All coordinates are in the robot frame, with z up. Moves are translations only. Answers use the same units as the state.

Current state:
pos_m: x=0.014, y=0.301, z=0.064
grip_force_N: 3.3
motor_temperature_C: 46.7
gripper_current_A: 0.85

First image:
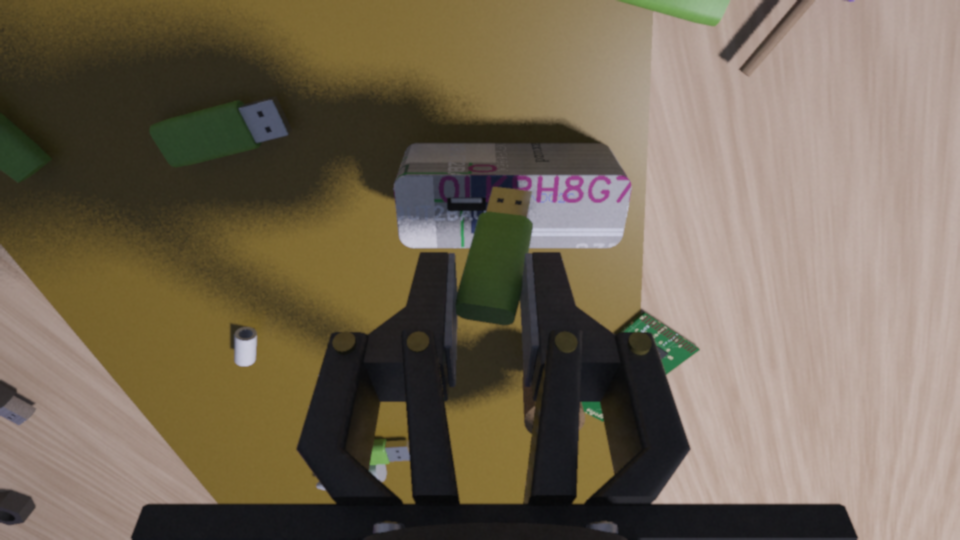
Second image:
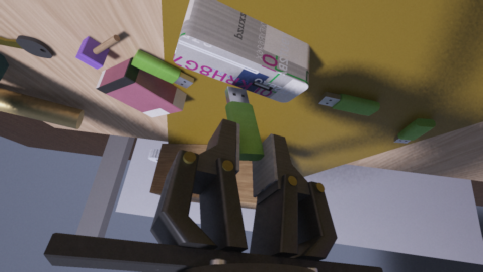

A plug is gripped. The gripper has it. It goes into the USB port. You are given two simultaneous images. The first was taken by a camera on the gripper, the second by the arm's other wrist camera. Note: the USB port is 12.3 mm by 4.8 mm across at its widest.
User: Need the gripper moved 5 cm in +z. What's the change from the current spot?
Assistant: x=0.000, y=0.000, z=0.050
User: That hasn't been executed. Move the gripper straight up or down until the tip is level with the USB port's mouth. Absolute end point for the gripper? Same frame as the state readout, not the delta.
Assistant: x=0.014, y=0.301, z=0.059
